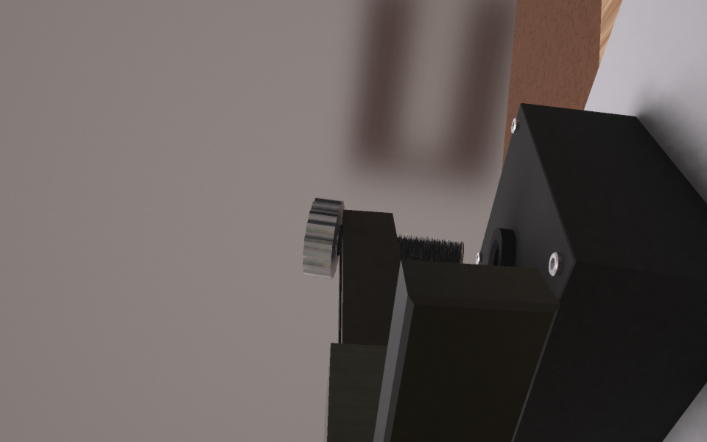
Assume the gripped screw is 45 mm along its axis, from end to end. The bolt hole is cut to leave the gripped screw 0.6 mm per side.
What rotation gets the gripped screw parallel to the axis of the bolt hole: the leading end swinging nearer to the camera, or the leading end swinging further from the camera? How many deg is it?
0 degrees
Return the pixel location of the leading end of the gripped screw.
(461, 257)
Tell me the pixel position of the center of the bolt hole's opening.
(492, 262)
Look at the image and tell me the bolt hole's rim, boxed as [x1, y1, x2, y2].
[488, 243, 497, 282]
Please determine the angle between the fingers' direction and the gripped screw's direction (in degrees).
99 degrees
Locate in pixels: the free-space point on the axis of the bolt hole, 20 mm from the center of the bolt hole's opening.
(424, 253)
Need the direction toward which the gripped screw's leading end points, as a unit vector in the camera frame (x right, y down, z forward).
[0.99, 0.14, -0.08]
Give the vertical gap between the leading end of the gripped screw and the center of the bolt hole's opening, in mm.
9 mm
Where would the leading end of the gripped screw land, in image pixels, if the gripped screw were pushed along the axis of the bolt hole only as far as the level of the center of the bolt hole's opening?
(492, 262)
